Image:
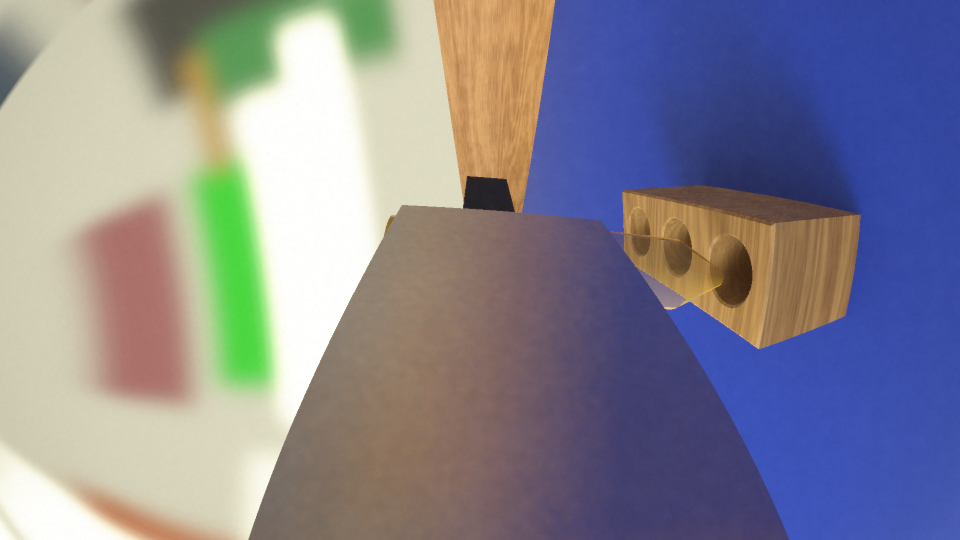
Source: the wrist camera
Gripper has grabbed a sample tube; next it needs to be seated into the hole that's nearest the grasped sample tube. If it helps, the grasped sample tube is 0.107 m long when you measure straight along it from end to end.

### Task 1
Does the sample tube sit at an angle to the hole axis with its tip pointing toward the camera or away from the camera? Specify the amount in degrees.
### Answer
Away, 3°
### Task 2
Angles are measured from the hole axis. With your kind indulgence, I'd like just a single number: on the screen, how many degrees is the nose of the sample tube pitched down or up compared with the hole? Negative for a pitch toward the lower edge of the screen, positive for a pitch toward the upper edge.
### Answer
-11°
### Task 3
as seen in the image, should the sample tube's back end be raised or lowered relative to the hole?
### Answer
it should be lowered.
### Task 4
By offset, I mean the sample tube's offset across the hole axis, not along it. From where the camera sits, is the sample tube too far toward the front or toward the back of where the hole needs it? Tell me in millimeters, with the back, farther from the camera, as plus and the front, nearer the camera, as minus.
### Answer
-2.6 mm
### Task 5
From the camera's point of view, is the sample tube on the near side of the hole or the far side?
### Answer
The near side.
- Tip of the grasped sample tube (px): (718, 277)
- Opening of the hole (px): (728, 270)
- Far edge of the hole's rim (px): (708, 274)
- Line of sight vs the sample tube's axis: 50°
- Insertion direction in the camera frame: [0.99, -0.12, 0.01]
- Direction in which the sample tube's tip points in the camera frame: [1.00, 0.07, 0.04]
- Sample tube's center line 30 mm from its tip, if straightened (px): (645, 290)
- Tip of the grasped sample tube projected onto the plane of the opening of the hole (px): (733, 274)
